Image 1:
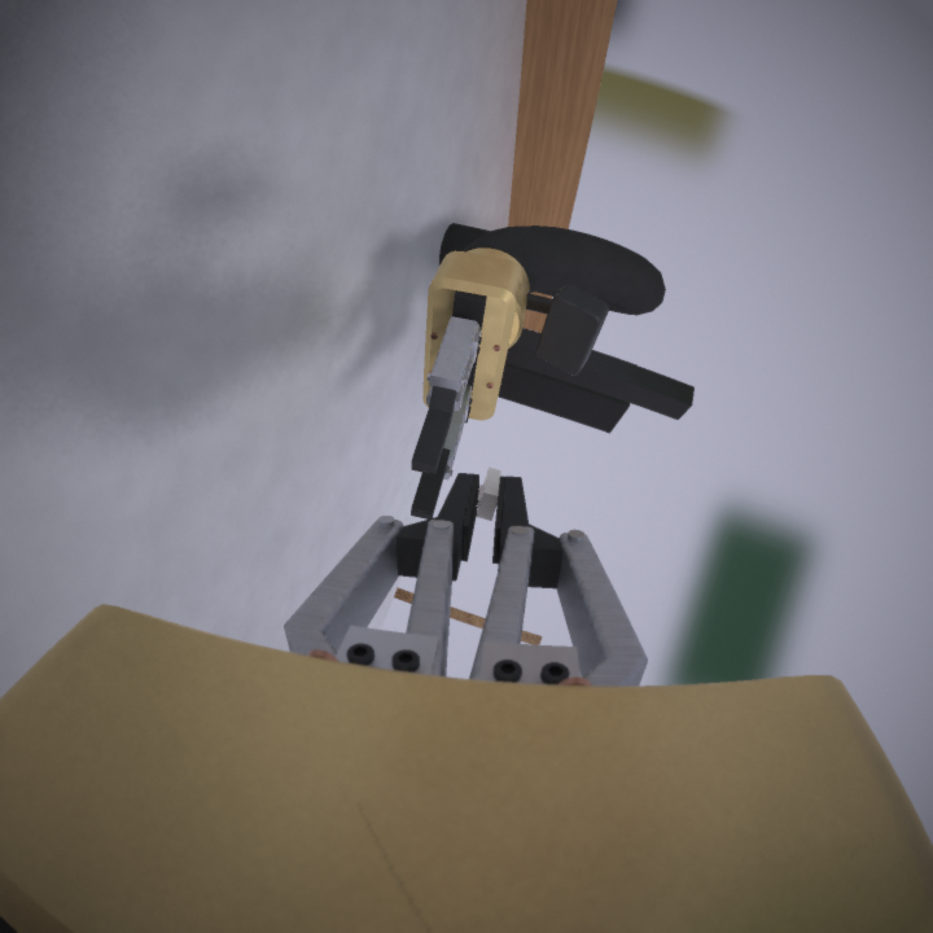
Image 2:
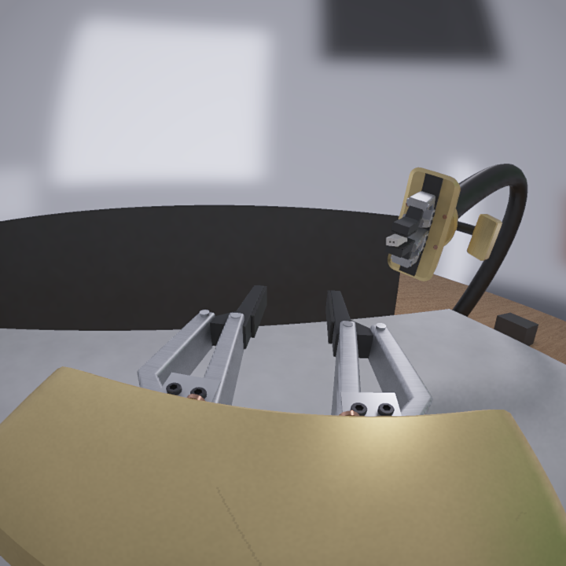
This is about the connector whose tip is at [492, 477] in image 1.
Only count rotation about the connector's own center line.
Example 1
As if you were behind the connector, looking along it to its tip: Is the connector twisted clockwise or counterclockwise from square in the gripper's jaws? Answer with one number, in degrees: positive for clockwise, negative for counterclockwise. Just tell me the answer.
13
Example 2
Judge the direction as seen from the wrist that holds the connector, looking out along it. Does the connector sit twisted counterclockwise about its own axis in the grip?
no
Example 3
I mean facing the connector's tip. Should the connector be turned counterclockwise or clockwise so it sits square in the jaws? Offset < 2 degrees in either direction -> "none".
clockwise
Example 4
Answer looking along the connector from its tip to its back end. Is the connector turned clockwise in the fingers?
no
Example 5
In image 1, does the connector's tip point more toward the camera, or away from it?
away
